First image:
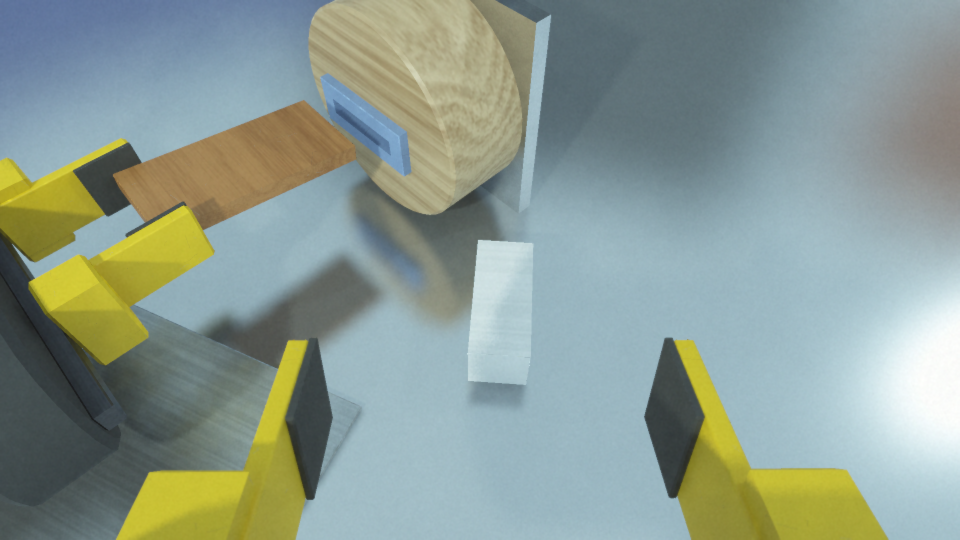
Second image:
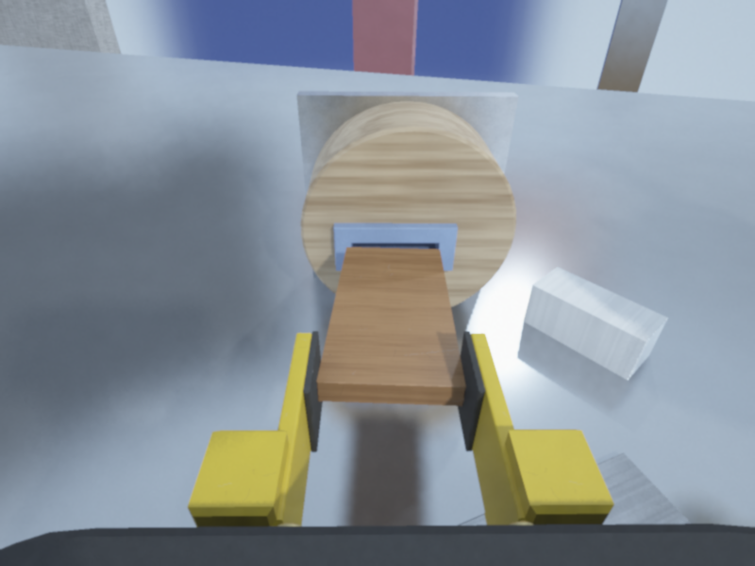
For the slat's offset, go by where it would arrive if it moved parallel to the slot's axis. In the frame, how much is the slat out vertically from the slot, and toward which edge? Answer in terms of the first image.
5.4 mm, toward the top edge
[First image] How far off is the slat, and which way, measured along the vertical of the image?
5.4 mm toward the top
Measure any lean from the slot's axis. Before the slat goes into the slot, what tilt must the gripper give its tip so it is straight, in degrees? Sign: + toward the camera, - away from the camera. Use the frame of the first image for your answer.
+2°
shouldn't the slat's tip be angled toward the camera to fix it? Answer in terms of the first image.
yes
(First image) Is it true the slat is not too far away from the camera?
Yes
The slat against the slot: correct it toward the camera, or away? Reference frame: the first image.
away
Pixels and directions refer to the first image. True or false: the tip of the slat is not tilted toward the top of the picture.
True
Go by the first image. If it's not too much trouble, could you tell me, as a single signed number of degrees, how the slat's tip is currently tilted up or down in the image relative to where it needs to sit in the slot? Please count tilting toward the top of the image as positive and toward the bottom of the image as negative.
-6°
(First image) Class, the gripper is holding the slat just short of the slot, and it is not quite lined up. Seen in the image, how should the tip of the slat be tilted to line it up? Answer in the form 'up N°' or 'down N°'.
up 6°
